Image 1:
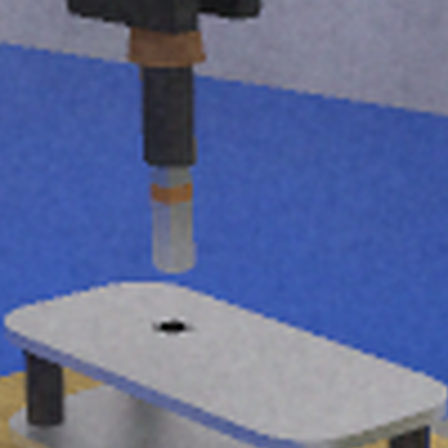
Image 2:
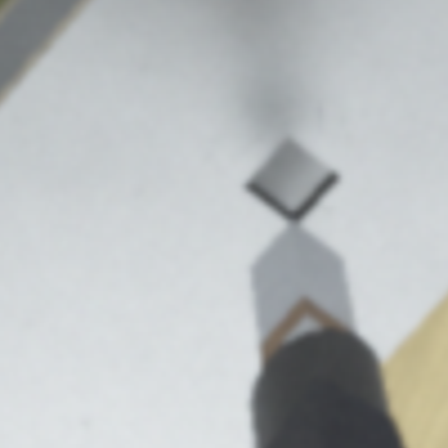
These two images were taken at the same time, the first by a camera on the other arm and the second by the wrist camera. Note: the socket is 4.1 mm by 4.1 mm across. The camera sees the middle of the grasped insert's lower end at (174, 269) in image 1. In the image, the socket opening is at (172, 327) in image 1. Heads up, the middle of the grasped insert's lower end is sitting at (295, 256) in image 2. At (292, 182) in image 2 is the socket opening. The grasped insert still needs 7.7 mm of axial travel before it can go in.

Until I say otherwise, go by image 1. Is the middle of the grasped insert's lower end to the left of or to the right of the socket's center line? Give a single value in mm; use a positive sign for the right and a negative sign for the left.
0.3
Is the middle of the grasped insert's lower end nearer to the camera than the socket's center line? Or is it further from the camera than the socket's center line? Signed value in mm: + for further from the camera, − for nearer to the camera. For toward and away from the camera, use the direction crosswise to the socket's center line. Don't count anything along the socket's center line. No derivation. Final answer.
-0.5
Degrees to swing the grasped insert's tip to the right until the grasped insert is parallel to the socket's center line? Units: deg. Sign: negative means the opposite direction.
-1.1
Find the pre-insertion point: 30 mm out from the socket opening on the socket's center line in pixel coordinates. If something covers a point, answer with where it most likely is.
(168, 89)
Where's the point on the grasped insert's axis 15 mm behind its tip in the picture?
(169, 150)
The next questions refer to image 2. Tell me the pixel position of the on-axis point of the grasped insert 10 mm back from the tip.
(310, 352)
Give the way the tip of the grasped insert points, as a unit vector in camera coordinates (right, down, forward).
[-0.03, -0.21, 0.98]
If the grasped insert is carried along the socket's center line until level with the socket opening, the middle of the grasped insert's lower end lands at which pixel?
(284, 188)
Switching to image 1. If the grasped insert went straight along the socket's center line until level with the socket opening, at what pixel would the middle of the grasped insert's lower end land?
(175, 328)
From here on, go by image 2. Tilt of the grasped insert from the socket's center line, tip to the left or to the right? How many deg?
0.2° right
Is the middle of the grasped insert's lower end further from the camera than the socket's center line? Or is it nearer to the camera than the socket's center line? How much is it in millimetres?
0.3 mm further
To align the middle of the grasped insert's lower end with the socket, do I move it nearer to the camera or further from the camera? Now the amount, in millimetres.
0.3 mm nearer
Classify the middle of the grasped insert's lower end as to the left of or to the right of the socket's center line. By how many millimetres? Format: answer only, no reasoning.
0.5 mm left
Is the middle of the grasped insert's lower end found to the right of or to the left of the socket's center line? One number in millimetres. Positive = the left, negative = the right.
0.5
